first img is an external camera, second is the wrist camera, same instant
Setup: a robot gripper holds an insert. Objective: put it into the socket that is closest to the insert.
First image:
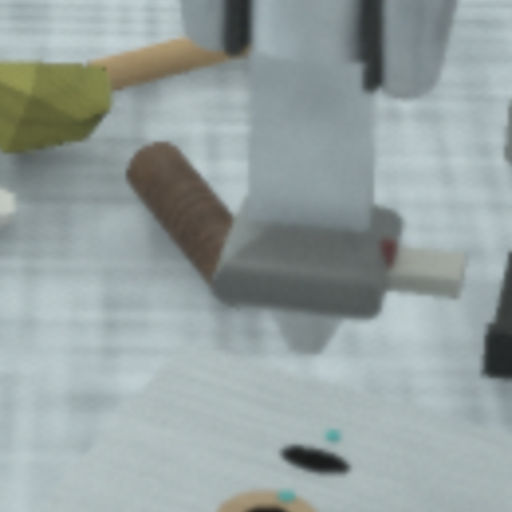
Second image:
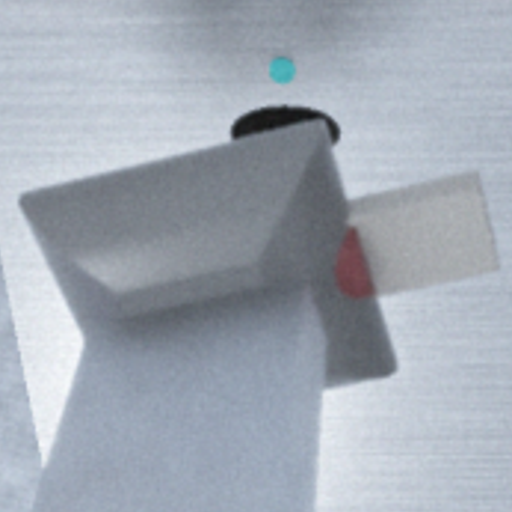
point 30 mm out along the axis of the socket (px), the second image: (265, 351)
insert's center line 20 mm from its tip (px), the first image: (311, 197)
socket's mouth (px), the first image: (315, 460)
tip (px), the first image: (306, 349)
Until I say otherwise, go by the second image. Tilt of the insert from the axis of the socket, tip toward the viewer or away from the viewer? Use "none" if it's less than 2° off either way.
none
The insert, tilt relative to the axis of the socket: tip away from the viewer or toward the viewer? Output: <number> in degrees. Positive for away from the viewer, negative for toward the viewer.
-1
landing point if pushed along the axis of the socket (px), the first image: (300, 444)
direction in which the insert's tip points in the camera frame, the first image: [-0.04, 0.84, 0.53]
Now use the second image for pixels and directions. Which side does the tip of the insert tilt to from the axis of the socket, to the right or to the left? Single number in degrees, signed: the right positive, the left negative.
1
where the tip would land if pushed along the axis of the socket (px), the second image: (247, 107)
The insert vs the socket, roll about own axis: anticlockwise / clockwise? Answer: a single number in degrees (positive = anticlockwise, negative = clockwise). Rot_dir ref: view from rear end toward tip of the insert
14
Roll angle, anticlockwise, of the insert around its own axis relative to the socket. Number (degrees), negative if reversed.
14
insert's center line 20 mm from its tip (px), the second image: (203, 355)
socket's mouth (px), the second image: (285, 133)
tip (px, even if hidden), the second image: (235, 188)
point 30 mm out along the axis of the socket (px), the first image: (329, 238)
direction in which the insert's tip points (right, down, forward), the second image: [0.00, -0.63, 0.78]
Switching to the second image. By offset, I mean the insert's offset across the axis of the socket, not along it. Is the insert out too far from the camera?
No
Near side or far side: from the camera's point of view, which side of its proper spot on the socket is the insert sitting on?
Near side
